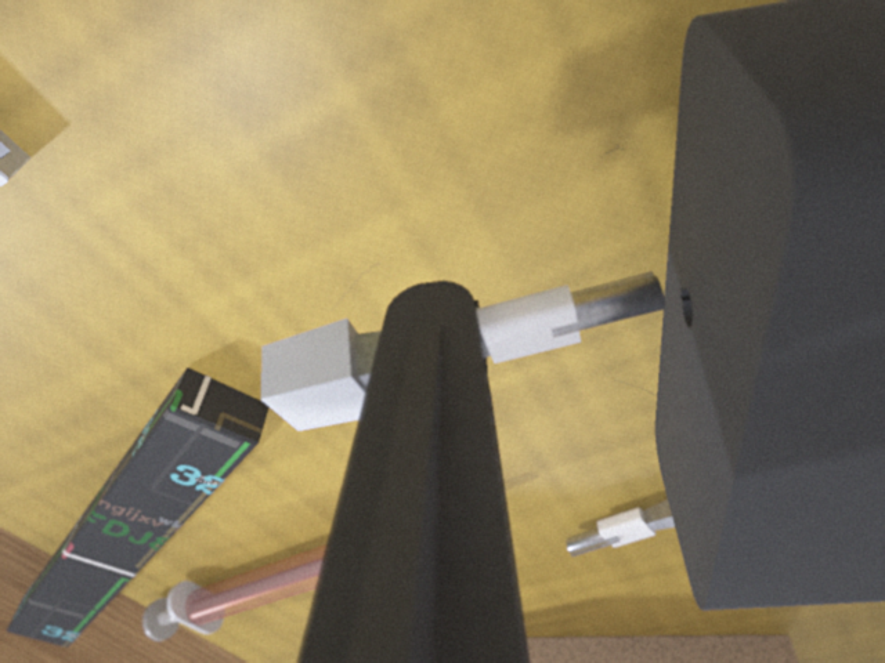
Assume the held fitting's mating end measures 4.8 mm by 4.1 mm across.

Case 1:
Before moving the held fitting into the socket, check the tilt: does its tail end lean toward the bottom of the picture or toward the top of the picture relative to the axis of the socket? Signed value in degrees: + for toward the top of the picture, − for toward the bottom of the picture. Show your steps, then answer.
Tip at (659, 292)
30 mm back along its center line: (407, 357)
If it were straight, that would be at (399, 321)
The difference has a component of 36.7 px toward the bottom of the picture
At about 8.4 px/mm, that's 36.7 / 8.4 = 4.4 mm
Its tail end leans asin(4.4 / 30) = 8° that way, so its tip points toward the top of the picture
Answer: -8
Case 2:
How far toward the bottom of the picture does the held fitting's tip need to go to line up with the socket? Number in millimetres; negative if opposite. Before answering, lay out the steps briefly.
Tip at (659, 292), socket at (687, 308)
Gap along the axis ≈ 3.2 mm
Pushed straight in, it lands at (689, 288)
Its miss has a component of 18.9 px toward the top of the picture
Scale that way ≈ 8.81 px/mm
Offset = 18.9 / 8.81 = 2.1 mm
Answer: 2.1
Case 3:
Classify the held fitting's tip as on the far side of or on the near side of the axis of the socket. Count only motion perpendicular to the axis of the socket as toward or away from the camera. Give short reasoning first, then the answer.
Tip at (659, 292), socket at (687, 308)
Gap along the axis ≈ 3.2 mm
Pushed straight in, it lands at (689, 288)
Its miss has a component of 4.4 px to the near side
Scale that way ≈ 2.14 px/mm
Offset = 4.4 / 2.14 = 2.1 mm
Answer: Near side
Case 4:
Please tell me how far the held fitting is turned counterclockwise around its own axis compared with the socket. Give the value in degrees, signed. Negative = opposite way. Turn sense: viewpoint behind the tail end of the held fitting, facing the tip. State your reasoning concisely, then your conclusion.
Across its tip, its midline runs from (653, 275) to (666, 309)
Matched to the socket, that would run from (653, 279) to (666, 305)
So it's rolled about 16° clockwise
Answer: -16
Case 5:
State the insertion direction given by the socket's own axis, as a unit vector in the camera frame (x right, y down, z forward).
[0.99, -0.11, -0.13]
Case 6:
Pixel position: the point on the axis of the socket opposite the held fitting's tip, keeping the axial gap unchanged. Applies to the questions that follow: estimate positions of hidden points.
(658, 311)
